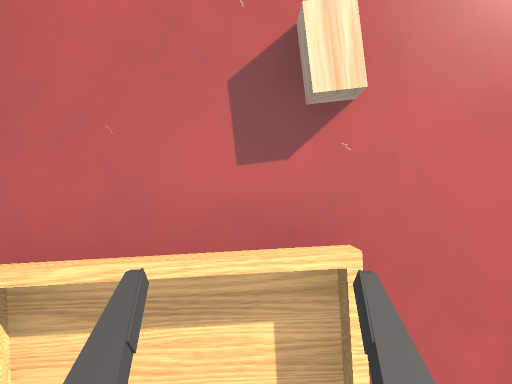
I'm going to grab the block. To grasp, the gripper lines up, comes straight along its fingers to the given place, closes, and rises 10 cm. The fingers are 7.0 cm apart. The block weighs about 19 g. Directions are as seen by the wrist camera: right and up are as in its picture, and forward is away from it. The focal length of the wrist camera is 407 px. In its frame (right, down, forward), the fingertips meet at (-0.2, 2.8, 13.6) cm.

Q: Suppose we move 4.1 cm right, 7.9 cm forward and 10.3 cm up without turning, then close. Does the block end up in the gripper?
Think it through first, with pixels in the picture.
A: Open fingertips: (265, 49) and (397, 50)
Their height above the table: 1.2 cm
Way in: clear.
The fingers overlap it by 2.8 cm from their tips.
Width at the pads: 2.9 cm
Once gripped, the pads press on it head-on.
Weight: about 19 g
Center of mass: (330, 52)
The pads can hold that.
Answer: Yes
